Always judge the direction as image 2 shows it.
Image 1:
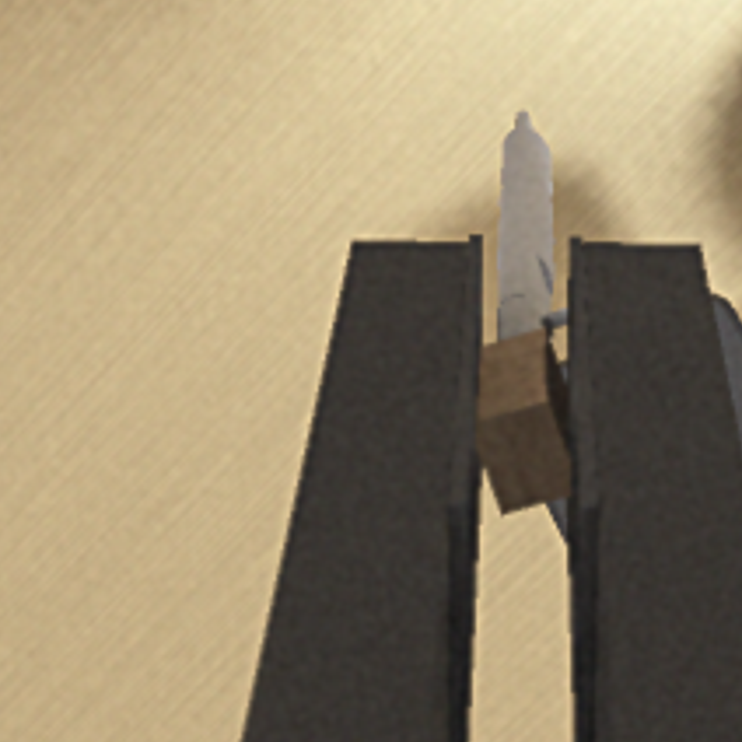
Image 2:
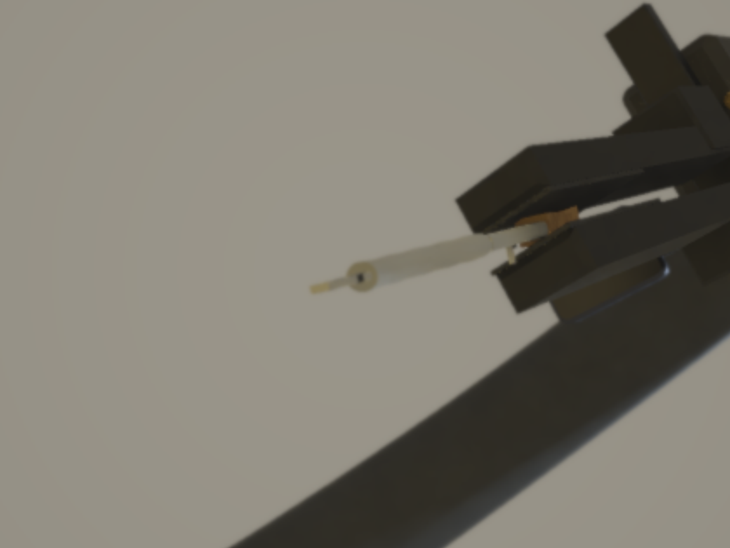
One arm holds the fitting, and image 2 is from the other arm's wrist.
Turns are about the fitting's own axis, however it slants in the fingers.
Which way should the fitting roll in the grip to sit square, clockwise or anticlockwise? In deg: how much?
anticlockwise, 19°
